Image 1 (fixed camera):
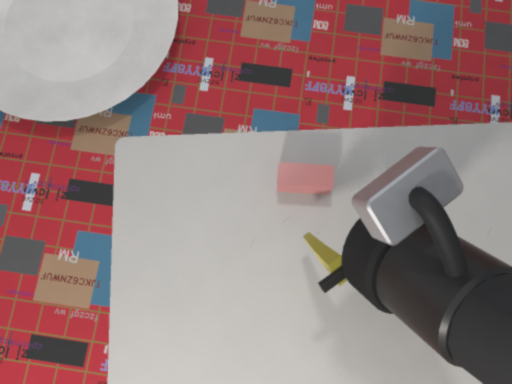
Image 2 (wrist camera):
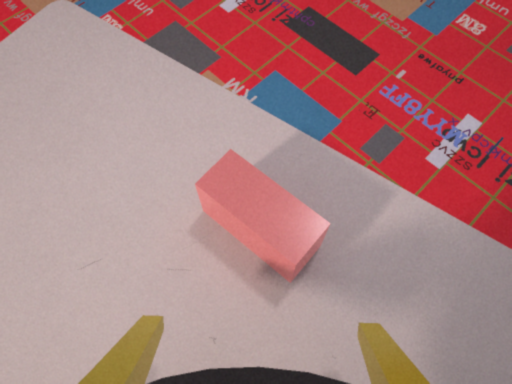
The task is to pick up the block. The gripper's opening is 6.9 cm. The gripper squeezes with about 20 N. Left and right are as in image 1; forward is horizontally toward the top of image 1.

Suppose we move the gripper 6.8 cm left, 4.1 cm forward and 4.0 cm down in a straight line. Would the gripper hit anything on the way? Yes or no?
Yes
